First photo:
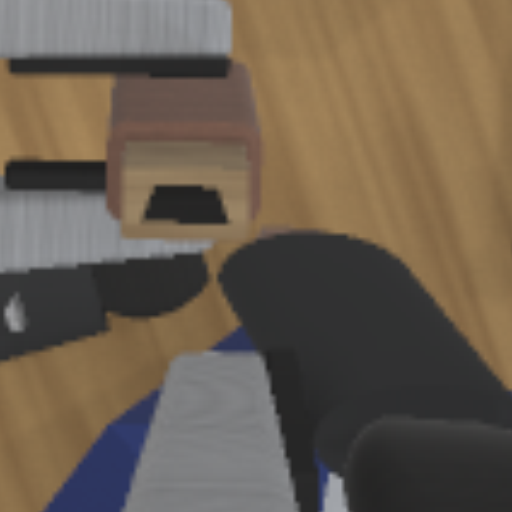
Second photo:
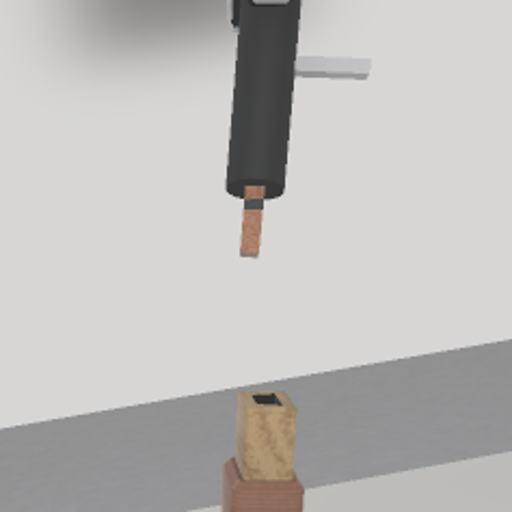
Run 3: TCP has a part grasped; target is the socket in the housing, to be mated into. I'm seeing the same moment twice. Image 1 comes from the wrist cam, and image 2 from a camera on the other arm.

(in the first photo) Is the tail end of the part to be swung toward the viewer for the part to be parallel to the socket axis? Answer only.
yes
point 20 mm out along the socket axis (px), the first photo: (188, 278)
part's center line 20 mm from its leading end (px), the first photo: (363, 348)
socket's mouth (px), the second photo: (266, 399)
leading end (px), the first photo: (289, 242)

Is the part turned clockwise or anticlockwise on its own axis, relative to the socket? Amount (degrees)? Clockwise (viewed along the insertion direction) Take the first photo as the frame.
7° clockwise

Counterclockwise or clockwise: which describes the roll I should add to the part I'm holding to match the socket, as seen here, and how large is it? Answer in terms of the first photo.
Counterclockwise, 7°.
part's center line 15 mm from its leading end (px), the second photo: (259, 132)
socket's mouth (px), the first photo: (185, 204)

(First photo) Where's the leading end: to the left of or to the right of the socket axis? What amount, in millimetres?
7.6 mm right
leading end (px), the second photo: (249, 254)
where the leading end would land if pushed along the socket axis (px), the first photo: (277, 182)

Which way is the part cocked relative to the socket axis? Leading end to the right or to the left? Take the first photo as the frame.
left
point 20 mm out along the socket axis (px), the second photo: (275, 233)
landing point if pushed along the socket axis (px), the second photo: (243, 387)
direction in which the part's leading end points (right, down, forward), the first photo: [-0.16, -0.28, 0.94]
